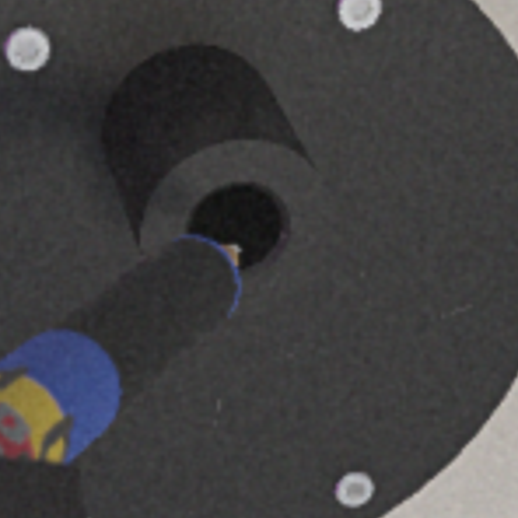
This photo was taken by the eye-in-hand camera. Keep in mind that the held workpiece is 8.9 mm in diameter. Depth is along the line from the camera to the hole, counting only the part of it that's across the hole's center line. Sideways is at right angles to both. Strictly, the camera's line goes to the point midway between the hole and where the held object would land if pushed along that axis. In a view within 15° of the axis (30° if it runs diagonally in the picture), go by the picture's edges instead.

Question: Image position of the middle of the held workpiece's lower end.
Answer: (234, 250)

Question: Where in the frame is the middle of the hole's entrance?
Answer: (237, 232)

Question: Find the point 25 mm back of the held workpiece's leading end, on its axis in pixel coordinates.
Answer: (160, 309)

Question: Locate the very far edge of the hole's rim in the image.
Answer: (254, 269)

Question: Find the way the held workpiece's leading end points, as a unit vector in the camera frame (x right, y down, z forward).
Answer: [0.34, -0.33, 0.88]

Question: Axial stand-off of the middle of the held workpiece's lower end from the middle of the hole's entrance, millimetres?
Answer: 14.8 mm

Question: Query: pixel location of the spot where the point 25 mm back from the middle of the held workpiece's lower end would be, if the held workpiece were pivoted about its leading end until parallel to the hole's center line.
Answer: (291, 375)

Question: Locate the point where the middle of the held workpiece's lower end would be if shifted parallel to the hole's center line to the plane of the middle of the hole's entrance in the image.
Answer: (206, 188)

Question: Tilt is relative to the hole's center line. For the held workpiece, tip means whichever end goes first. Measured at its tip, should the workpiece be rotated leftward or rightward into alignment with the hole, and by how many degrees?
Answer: Leftward, 18°

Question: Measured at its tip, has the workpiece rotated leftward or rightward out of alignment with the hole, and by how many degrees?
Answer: Rightward, 18°

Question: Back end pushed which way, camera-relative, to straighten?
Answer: Away from the camera.

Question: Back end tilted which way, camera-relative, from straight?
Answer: Toward the camera.

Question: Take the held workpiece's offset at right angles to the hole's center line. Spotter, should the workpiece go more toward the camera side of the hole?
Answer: No

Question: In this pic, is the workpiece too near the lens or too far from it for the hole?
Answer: Too near
